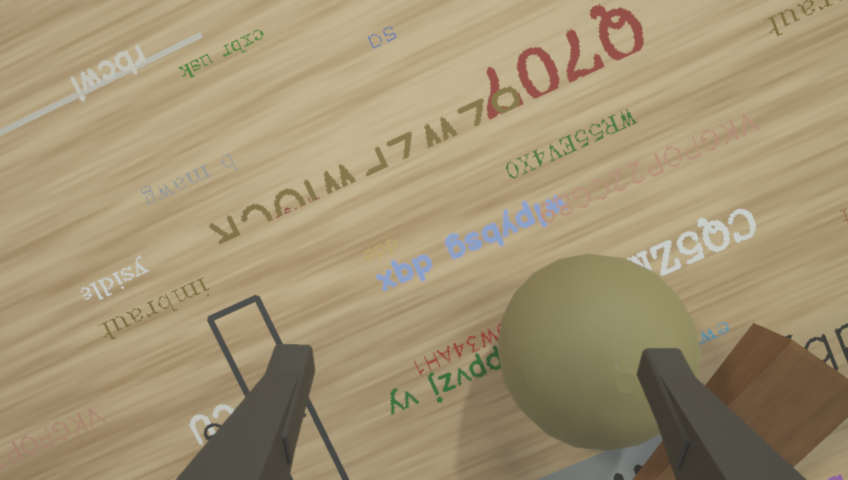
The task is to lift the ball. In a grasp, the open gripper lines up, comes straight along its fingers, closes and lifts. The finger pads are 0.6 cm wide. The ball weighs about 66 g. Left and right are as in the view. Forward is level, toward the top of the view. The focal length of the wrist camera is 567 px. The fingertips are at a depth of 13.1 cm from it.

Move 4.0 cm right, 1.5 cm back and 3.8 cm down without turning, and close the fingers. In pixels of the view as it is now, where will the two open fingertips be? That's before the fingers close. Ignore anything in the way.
[473, 367] and [724, 369]

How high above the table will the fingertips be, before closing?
3.7 cm

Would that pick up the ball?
Yes

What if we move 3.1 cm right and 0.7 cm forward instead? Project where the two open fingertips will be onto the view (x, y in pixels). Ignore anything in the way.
[446, 329] and [774, 332]
